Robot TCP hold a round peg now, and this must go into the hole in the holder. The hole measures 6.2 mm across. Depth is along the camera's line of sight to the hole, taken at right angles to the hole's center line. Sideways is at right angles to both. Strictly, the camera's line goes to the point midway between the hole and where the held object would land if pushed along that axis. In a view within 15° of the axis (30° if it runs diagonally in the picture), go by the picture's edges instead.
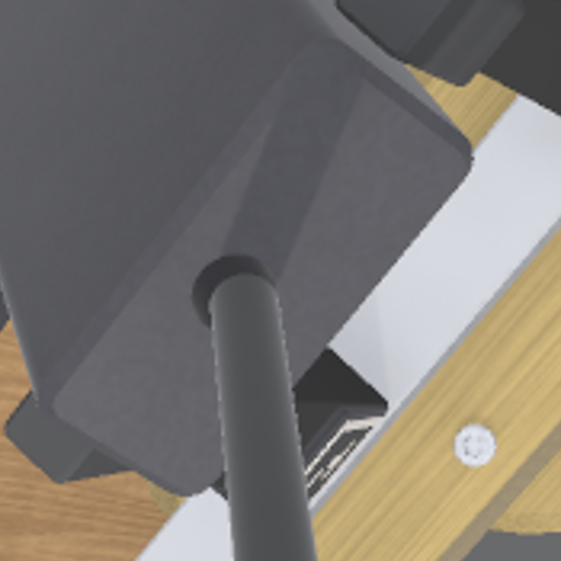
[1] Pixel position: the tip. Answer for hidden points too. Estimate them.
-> [244, 302]
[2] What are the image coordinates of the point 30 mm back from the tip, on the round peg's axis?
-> [271, 531]
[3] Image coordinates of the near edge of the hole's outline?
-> [215, 259]
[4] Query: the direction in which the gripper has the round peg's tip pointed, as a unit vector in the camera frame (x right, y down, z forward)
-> [-0.05, -0.57, 0.82]
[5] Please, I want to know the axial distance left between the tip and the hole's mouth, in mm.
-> 3 mm
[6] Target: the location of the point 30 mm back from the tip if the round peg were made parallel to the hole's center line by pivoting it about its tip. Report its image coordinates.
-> [357, 519]
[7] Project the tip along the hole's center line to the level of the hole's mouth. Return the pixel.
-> [236, 287]
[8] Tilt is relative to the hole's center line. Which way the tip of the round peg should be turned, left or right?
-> It should be turned to the left.
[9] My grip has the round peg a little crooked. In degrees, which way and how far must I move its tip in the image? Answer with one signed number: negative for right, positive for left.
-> 9°
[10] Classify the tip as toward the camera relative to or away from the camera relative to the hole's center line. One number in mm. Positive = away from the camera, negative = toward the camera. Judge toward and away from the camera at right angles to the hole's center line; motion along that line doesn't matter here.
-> 0
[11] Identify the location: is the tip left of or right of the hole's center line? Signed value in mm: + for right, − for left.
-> 0
